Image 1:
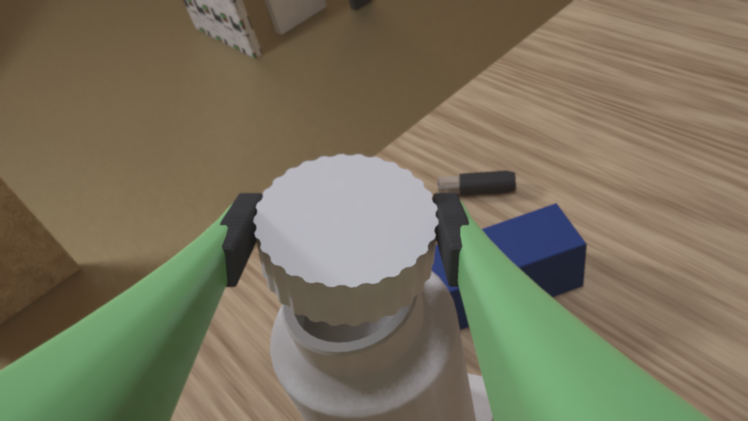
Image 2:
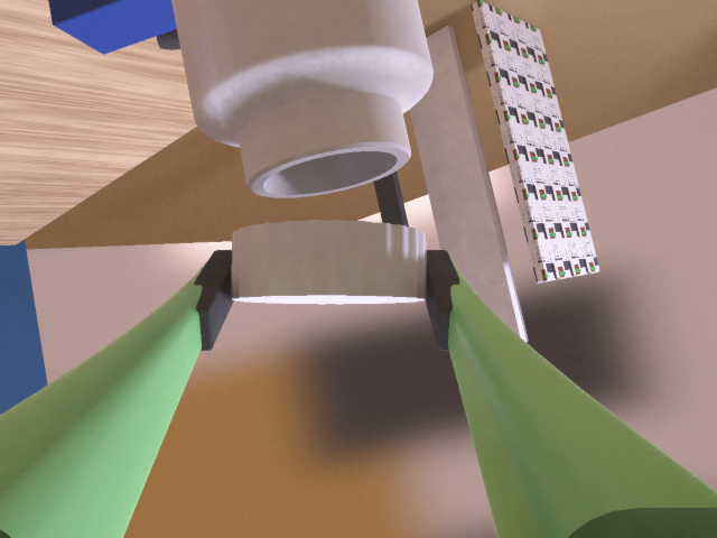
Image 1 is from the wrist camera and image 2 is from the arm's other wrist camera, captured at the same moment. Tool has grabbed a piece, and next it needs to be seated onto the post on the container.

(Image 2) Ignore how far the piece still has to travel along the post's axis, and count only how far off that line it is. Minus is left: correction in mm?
3.6 mm
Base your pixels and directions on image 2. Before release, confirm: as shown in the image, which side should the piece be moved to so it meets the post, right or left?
Right
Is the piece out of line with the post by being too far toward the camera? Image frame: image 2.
No
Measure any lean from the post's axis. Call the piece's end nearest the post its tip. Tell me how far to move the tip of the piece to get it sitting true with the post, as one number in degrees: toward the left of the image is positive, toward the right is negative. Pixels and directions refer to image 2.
12°
